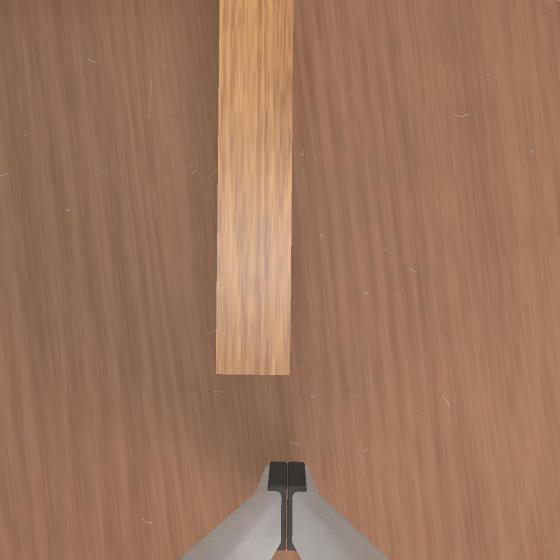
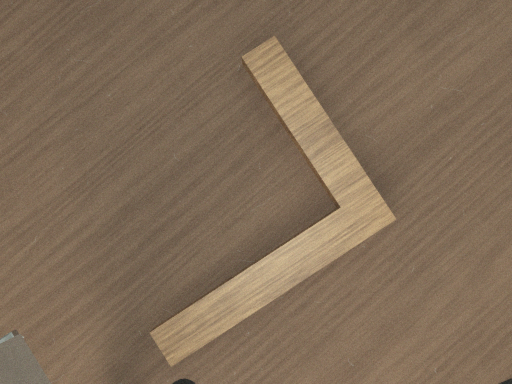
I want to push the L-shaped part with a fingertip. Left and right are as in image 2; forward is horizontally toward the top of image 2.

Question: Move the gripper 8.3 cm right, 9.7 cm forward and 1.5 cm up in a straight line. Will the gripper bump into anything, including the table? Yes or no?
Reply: Yes
